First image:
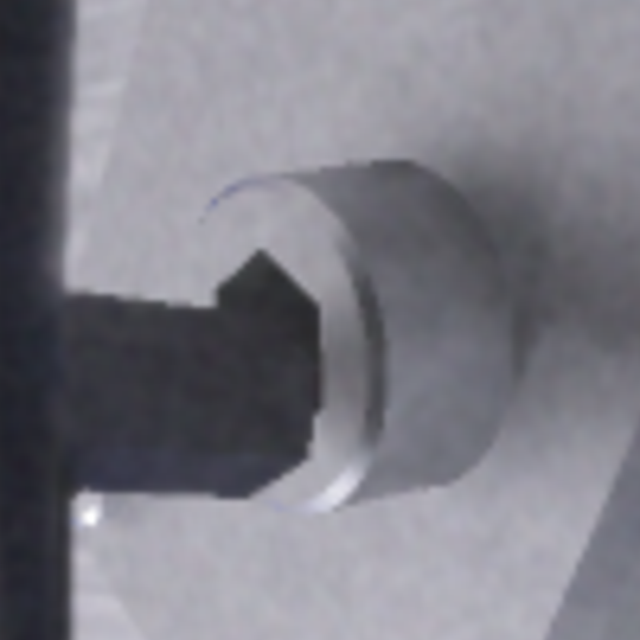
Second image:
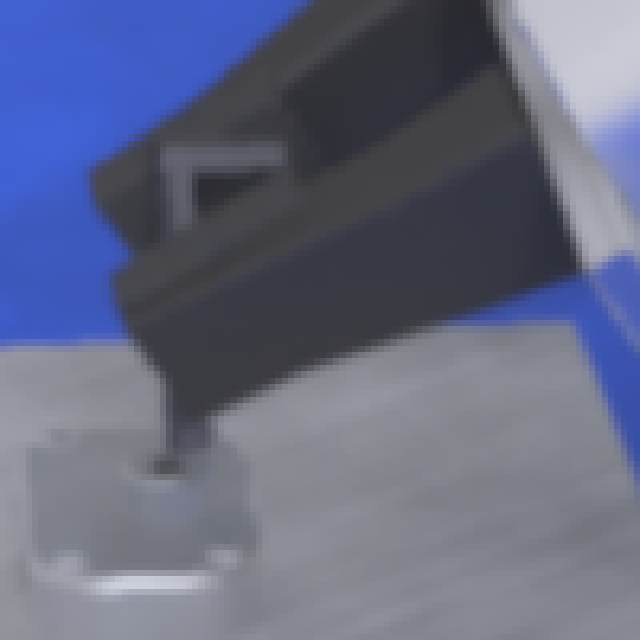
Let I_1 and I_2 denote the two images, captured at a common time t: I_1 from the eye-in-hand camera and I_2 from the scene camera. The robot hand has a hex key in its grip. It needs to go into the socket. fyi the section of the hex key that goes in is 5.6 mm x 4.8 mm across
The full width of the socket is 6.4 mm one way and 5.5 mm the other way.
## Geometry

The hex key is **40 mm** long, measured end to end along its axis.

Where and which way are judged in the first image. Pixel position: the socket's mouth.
(267, 347)
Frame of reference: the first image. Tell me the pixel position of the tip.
(263, 407)
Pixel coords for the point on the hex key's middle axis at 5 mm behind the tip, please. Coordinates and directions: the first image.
(142, 396)
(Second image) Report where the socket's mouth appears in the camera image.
(166, 466)
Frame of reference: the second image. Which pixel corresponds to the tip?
(187, 451)
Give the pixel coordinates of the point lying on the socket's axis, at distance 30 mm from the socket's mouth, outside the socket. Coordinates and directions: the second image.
(161, 243)
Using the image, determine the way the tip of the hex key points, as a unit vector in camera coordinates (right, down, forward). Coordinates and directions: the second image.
[0.03, 1.00, 0.07]
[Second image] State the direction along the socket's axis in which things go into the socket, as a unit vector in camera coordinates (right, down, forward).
[0.04, 0.94, 0.34]
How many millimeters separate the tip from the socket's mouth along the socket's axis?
2.0 mm
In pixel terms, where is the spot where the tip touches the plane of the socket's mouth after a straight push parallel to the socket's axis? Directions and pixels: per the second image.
(188, 465)
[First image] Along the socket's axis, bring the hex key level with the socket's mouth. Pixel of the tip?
(315, 397)
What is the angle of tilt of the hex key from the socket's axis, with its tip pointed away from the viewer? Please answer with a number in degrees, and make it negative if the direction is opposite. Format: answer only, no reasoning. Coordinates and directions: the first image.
11.2
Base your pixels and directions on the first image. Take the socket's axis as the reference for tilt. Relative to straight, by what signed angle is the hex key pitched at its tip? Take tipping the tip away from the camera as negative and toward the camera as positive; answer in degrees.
-11.2°
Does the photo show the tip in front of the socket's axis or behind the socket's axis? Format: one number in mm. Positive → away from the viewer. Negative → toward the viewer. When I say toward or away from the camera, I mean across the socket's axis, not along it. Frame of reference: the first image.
-2.0
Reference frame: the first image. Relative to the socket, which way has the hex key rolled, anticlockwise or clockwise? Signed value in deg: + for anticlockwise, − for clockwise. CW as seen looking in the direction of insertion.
2.9
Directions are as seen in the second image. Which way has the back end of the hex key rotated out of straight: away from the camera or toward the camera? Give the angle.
Away from the camera, 15.8°
